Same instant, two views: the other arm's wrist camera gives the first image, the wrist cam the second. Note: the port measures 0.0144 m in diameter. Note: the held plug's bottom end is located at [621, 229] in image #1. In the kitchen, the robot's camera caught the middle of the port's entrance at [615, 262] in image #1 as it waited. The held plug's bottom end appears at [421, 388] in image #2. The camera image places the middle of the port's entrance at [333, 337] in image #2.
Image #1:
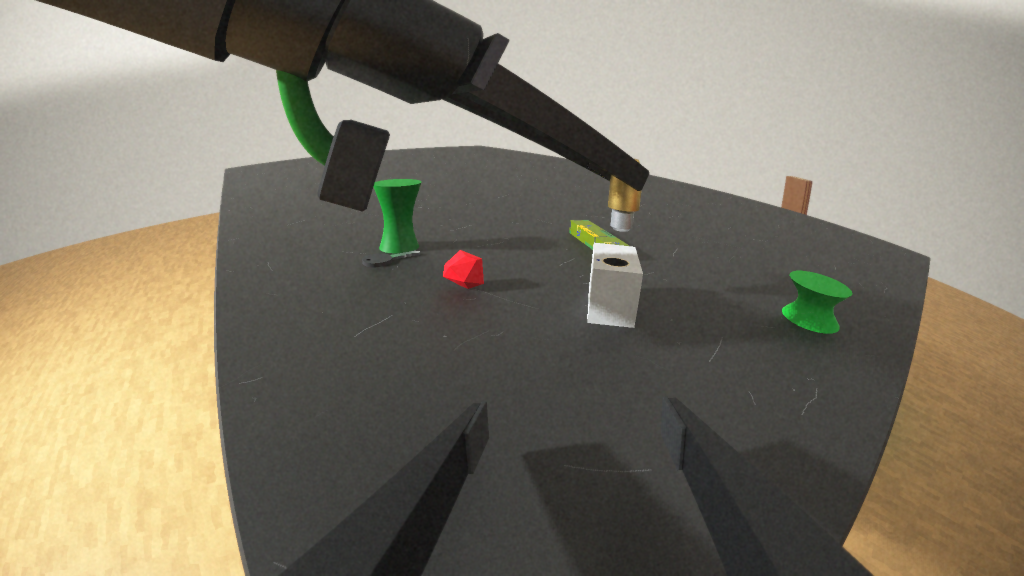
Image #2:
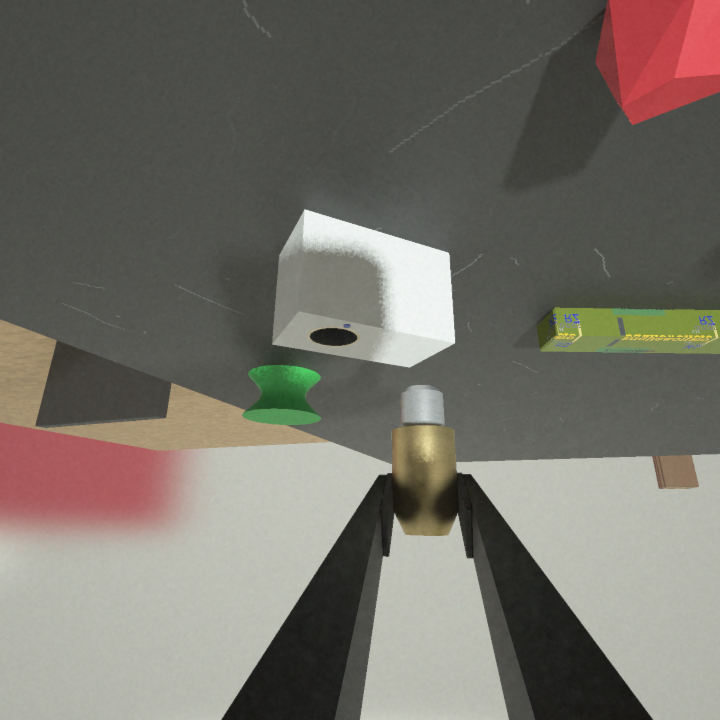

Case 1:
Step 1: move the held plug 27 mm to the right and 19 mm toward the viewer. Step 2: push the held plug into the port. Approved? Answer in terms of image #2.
No. That move goes the wrong way. Move the held plug 27 mm to the left and 19 mm toward the viewer. Then guide it straight in.
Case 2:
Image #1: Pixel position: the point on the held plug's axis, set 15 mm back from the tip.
[623, 206]
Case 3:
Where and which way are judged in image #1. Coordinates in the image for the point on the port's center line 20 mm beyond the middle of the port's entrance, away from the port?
[619, 227]
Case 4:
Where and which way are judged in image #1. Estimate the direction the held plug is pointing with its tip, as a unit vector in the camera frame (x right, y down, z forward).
[-0.04, 0.92, 0.39]
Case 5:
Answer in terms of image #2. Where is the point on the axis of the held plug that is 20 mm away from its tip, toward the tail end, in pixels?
[423, 450]
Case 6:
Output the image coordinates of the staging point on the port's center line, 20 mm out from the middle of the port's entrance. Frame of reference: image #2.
[331, 402]
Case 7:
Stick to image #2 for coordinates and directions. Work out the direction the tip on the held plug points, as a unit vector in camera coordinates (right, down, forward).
[0.01, -0.94, 0.33]
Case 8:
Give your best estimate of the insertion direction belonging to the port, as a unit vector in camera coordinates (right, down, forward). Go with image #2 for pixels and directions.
[0.01, -0.94, 0.33]
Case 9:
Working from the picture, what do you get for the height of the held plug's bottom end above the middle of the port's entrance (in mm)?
11
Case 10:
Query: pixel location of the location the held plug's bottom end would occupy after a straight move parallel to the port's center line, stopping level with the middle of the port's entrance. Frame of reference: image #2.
[419, 357]
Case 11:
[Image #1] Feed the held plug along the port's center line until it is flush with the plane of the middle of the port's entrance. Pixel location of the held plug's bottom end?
[619, 246]
